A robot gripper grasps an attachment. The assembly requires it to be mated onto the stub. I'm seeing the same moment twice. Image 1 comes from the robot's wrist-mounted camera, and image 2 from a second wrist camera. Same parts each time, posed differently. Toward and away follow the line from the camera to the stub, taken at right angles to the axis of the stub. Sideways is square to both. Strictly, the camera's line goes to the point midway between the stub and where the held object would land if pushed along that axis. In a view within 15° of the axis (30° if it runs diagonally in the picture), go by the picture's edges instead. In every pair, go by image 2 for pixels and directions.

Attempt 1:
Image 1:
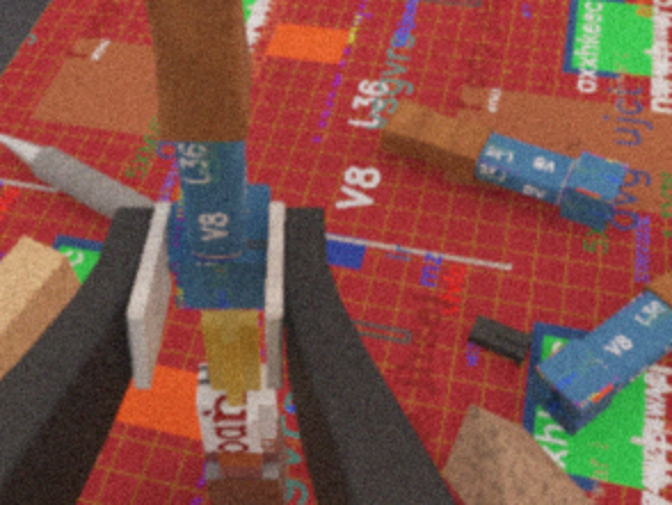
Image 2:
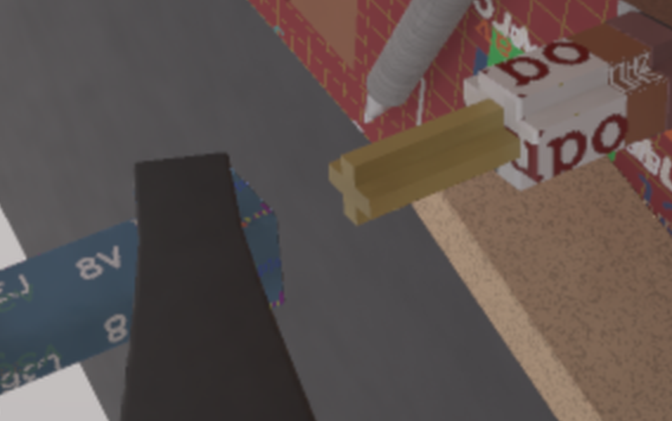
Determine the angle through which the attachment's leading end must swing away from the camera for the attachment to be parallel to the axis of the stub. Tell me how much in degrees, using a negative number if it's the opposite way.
0

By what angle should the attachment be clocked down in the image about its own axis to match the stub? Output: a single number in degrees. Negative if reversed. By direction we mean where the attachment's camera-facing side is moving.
0

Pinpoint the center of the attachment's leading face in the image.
[252, 229]

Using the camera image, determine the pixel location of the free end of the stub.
[348, 190]

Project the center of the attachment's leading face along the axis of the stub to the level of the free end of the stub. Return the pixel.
[348, 190]

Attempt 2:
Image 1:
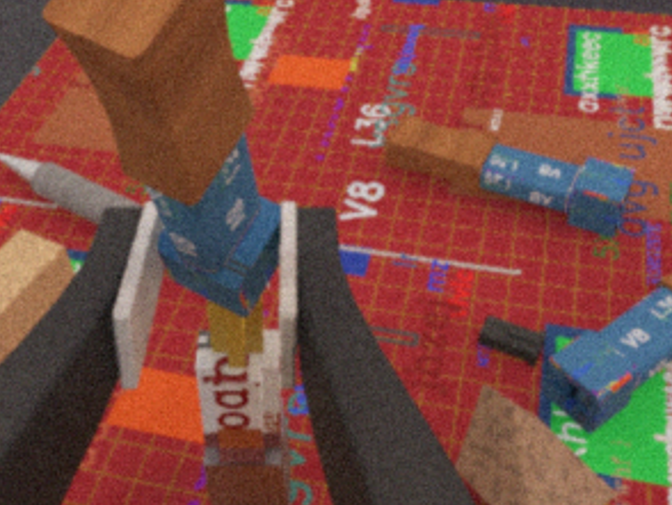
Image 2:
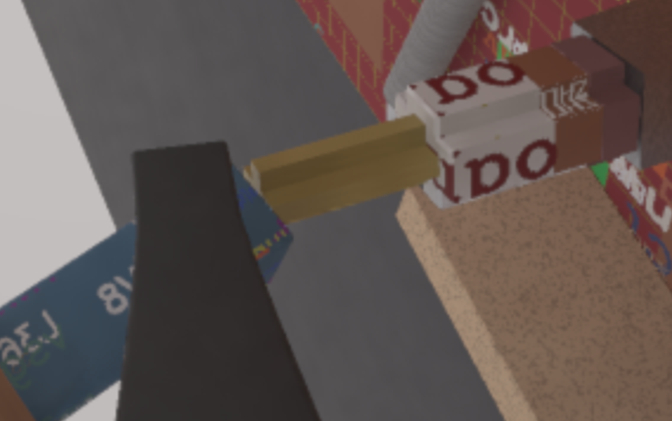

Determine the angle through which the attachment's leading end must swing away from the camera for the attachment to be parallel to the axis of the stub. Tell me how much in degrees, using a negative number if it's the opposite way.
-13

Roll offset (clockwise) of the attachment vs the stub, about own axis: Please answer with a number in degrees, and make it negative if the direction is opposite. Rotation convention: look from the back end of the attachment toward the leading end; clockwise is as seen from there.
30

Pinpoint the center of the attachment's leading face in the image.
[245, 216]

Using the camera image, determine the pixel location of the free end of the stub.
[257, 195]

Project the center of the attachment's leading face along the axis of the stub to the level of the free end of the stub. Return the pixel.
[267, 210]

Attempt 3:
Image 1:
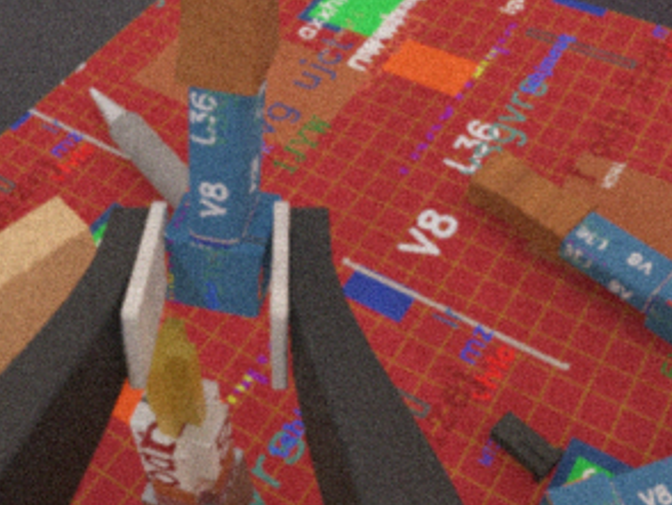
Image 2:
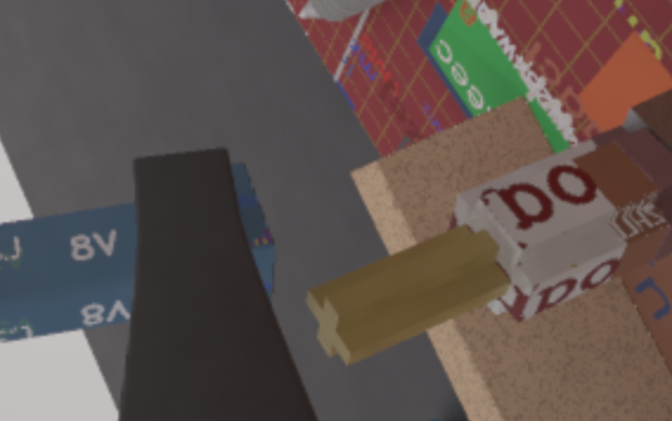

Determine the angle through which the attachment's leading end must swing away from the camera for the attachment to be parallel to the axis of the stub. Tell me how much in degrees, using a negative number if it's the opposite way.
7

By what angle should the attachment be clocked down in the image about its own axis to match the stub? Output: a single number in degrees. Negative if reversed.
6

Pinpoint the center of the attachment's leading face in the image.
[257, 240]

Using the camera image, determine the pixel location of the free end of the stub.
[327, 327]

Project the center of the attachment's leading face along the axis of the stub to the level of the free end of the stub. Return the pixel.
[283, 229]

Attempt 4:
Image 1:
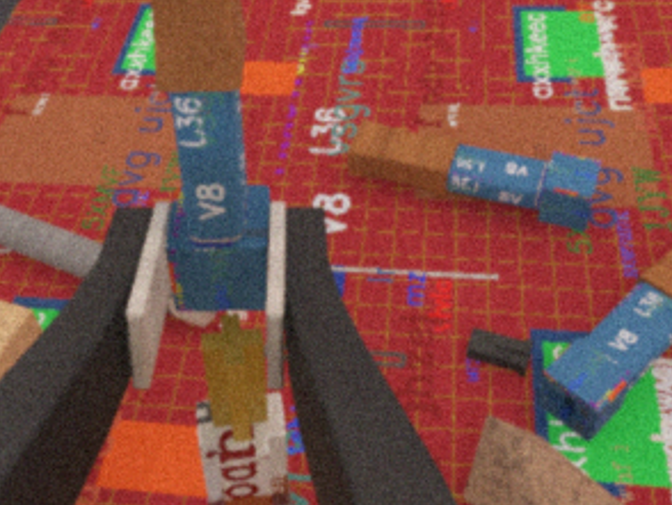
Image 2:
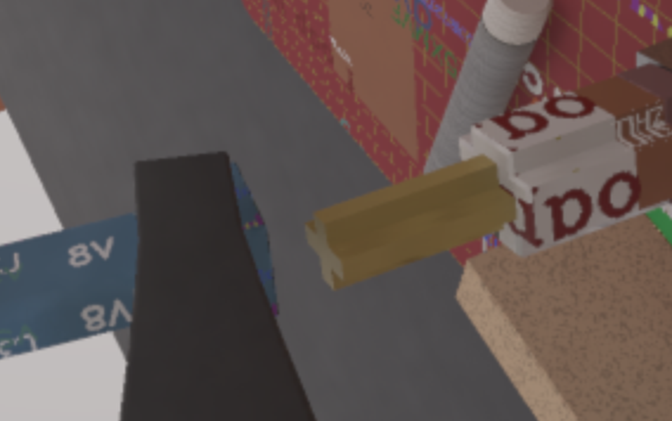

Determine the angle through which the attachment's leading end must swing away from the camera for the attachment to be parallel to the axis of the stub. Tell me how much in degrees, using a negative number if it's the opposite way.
7

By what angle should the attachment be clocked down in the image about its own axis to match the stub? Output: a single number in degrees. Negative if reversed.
-7

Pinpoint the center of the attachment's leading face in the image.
[256, 237]

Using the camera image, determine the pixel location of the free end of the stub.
[323, 251]

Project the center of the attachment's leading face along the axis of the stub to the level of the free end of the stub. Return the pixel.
[296, 223]

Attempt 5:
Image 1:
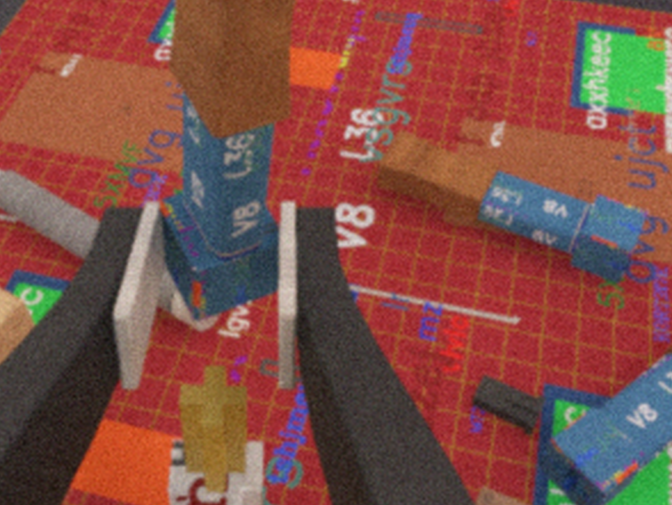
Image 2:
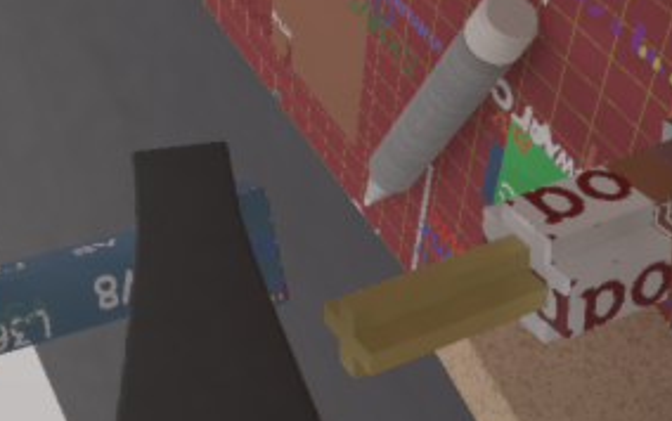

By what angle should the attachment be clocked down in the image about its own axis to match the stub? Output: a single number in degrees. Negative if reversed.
28

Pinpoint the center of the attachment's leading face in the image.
[254, 237]

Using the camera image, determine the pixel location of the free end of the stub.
[346, 338]

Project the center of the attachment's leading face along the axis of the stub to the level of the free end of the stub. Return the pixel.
[257, 235]
